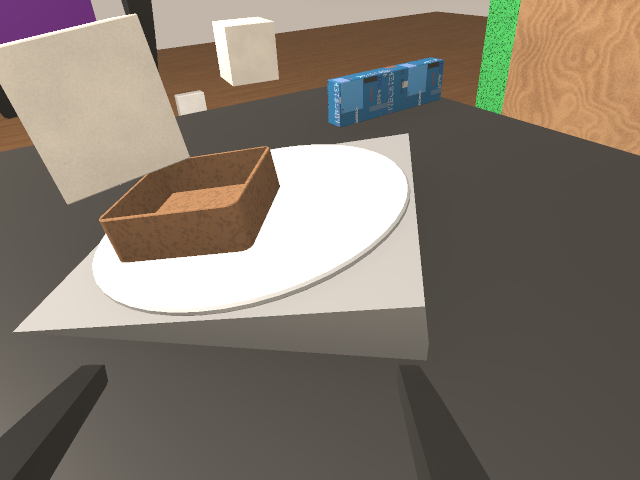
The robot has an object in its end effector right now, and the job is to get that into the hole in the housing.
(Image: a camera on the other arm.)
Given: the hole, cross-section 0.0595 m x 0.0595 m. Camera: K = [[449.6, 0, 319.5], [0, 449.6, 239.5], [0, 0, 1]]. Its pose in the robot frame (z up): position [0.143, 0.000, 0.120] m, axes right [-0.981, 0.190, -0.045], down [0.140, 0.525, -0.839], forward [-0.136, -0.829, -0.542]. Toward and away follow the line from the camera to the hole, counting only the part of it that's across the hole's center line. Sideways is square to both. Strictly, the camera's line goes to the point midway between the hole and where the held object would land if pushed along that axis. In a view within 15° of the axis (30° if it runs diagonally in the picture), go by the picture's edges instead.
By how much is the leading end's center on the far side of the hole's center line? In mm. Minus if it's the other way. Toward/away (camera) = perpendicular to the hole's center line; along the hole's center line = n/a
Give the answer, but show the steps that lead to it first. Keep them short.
Leading end at [119, 166], hole at [191, 179]
Gap along the axis ≈ 10.3 mm
Pushed straight in, it lands at [128, 186]
Its miss has a component of 14.3 px farther from the camera
Scale that way ≈ 0.7 px/mm
Offset = 14.3 / 0.7 = 20.4 mm
=> +20.4
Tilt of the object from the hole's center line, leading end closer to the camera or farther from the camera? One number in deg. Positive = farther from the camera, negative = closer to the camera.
0
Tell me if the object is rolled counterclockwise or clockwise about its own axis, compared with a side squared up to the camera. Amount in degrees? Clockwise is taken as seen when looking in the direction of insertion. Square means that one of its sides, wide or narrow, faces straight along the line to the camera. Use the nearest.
5° counterclockwise
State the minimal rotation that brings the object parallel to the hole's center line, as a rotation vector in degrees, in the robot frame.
[0, 0, 0]
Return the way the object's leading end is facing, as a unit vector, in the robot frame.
[-0.15, 0.05, -0.99]
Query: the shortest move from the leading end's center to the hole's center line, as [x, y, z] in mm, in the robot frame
[-30.9, 13.1, 5.2]
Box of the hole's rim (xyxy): [100, 146, 267, 219]
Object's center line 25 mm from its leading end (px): [95, 114]
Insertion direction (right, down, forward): [0.20, 0.83, 0.51]
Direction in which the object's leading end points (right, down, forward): [0.20, 0.83, 0.51]
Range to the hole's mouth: 21.7 cm
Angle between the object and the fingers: 14°
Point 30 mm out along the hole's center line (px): [166, 116]
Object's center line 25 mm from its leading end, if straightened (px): [95, 114]
